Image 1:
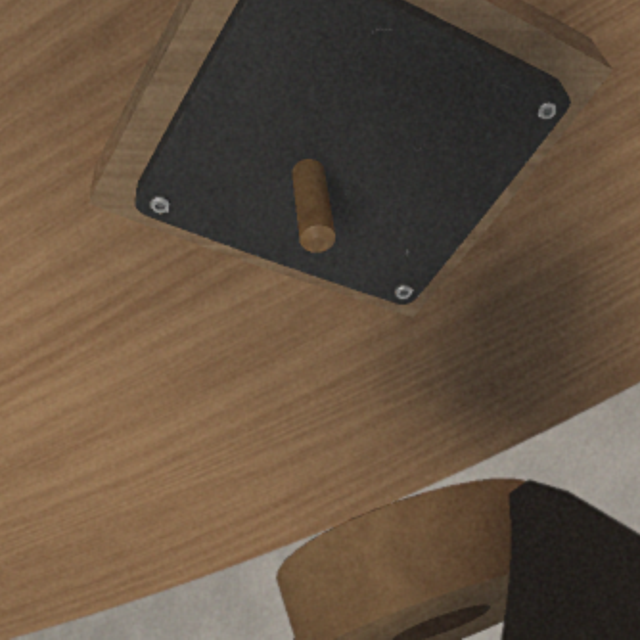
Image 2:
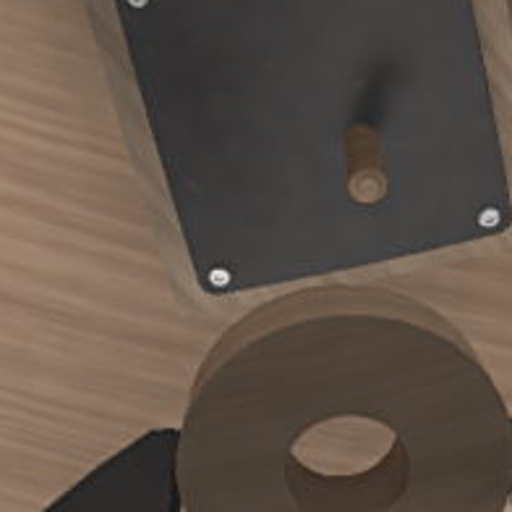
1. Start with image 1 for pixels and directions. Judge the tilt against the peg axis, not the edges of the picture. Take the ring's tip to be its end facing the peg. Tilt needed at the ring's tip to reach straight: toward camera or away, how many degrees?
Away, 12°

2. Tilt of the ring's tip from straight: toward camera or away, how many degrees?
Toward, 12°

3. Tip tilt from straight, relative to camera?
12° toward the camera.

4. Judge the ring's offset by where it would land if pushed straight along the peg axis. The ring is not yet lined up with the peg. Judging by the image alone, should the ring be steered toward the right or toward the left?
Toward the left

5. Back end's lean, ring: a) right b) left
a

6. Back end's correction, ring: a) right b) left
b

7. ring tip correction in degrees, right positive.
9

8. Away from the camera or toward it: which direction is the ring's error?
Toward the camera.
